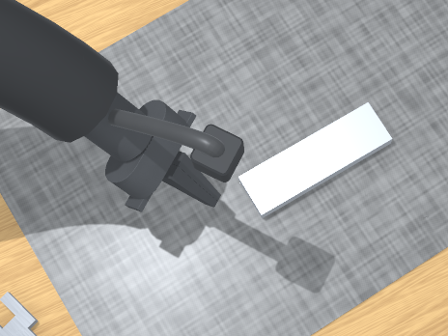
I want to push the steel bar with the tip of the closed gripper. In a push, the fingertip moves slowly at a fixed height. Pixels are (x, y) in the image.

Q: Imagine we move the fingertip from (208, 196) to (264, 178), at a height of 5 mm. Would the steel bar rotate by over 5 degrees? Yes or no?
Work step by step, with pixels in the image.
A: In the image, it goes mostly right.
The center of mass is at (315, 159).
The push's line passes through the center of mass.
Pushing right, through the center of mass, slides it with almost no turn.
Answer: No
